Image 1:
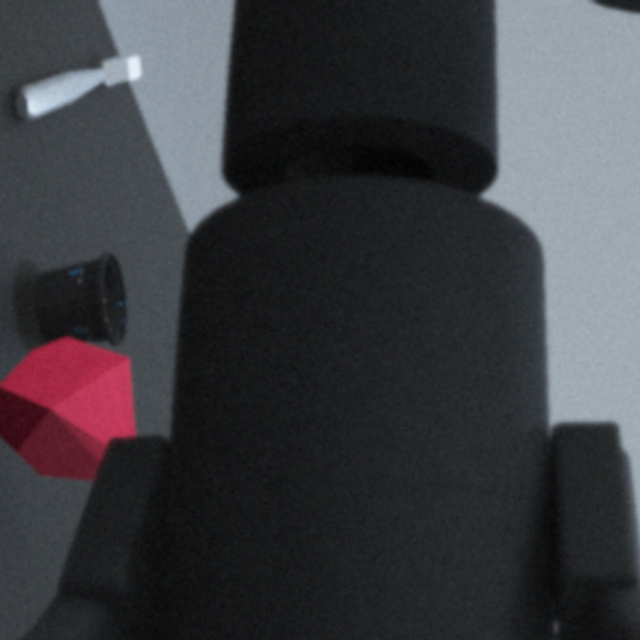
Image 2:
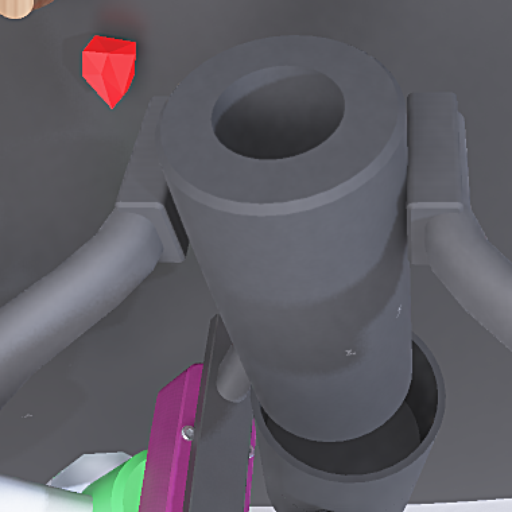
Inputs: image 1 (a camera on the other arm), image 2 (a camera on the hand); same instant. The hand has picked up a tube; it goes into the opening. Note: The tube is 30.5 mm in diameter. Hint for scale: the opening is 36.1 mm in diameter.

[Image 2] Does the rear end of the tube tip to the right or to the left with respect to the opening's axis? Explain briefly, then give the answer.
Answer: Tip at (331, 367)
50 mm back along its center line: (294, 199)
If it were straight, that would be at (344, 200)
The difference has a component of 49.4 px to the left
At about 7.43 px/mm, that's 49.4 / 7.43 = 6.6 mm
Its rear end leans asin(6.6 / 50) = 8° that way, so its tip points to the right
So: left
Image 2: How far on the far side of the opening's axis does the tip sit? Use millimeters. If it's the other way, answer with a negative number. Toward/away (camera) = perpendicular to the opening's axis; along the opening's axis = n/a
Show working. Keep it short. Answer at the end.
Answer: Image 2: tip at (331, 367), opening at (348, 390)
Image 1: tip at (359, 174), opening at (364, 264)
Let g be the gap along the axis, d the offset away from image 2's camera, and s the offset to the right in image 2
s ≈ -3.7 mm
In image 2 it looks 4.0 mm out along the axis: 0.42 g + 0.91 d + 0.03 s = 4.0
In image 1 it looks 10.0 mm out along the axis: 0.91 g - 0.08 d - 0.41 s = 10.0
Solving: g = 9.3 mm, d = 0.2 mm
So: 0.2
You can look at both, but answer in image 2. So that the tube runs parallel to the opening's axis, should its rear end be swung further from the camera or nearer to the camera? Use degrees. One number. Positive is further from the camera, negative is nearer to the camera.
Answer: 0
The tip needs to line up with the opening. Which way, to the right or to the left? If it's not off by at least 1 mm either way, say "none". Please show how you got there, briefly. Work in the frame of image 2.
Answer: Tip at (331, 367), opening at (348, 390)
Gap along the axis ≈ 9.3 mm
Pushed straight in, it lands at (330, 387)
Its miss has a component of 18.4 px to the left
Scale that way ≈ 5.02 px/mm
Offset = 18.4 / 5.02 = 3.7 mm
So: right
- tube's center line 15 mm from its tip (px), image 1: (362, 56)
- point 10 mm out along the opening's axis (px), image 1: (367, 185)
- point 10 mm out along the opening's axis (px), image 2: (351, 368)
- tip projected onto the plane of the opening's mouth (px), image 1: (356, 250)
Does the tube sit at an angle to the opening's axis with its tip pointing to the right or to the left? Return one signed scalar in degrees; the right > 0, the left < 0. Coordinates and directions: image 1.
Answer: 1
